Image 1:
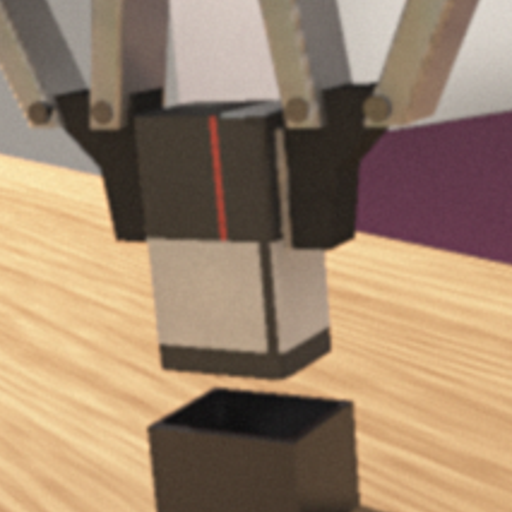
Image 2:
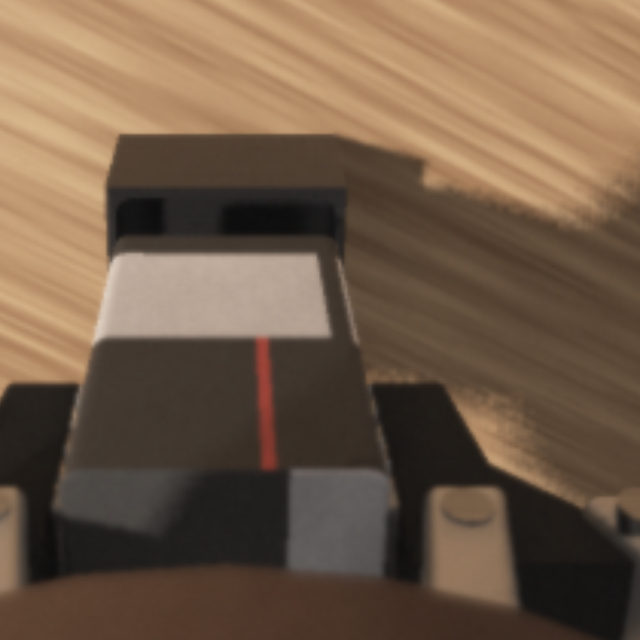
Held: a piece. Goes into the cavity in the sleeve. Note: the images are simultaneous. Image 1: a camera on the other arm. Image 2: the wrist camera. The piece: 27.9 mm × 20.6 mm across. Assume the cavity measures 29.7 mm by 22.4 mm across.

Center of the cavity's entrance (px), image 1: (251, 412)
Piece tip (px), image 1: (247, 360)
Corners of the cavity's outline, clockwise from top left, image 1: (156, 423), (216, 388), (344, 401), (290, 439)
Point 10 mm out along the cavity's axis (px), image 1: (247, 363)
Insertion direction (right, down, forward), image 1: [0.07, 0.96, 0.27]
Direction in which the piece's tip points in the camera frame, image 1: [0.07, 0.96, 0.26]
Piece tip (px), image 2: (226, 308)
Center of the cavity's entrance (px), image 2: (225, 273)
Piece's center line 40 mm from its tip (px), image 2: (225, 507)
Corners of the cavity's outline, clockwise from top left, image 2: (114, 197), (337, 197), (331, 344), (120, 344)
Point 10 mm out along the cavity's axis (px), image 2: (226, 307)
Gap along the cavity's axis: 10.5 mm
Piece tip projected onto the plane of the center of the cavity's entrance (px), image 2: (226, 272)
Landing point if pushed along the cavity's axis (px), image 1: (251, 412)
